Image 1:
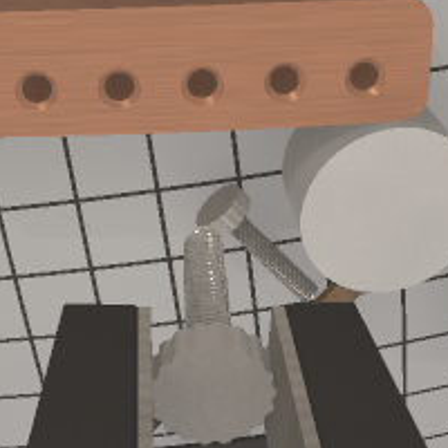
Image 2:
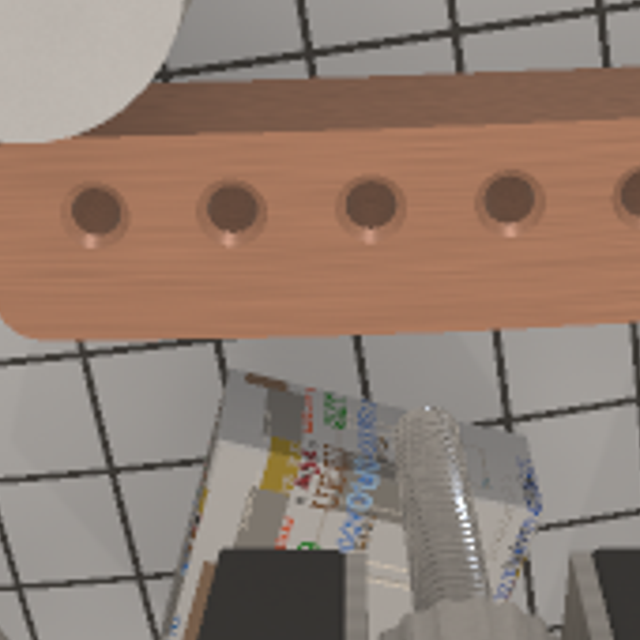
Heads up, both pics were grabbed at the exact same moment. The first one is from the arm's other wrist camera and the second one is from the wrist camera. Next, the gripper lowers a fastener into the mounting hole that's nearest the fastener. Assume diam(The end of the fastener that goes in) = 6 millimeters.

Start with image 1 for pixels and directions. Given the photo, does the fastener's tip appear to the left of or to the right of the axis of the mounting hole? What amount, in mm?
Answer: 4.3 mm left
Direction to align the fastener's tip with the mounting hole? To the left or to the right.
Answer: Right
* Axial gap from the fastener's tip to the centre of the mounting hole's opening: 63.6 mm
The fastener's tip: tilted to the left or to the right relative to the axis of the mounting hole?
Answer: Right
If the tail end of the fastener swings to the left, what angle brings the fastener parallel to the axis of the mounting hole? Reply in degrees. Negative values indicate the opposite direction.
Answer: -2
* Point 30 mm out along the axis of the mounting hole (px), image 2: [374, 303]
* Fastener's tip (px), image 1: [203, 245]
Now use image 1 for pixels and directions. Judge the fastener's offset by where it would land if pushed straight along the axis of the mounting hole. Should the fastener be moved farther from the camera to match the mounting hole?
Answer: No
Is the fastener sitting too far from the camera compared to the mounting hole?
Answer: Yes
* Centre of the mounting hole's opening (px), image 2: [371, 208]
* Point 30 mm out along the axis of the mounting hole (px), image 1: [213, 141]
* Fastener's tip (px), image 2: [426, 432]
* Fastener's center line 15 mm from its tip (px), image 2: [441, 530]
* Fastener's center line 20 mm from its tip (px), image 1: [207, 314]
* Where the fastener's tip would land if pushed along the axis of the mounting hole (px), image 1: [184, 96]
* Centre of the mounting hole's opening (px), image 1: [202, 86]
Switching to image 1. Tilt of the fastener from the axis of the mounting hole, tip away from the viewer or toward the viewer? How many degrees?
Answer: 3° away
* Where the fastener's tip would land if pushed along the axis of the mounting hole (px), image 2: [402, 191]
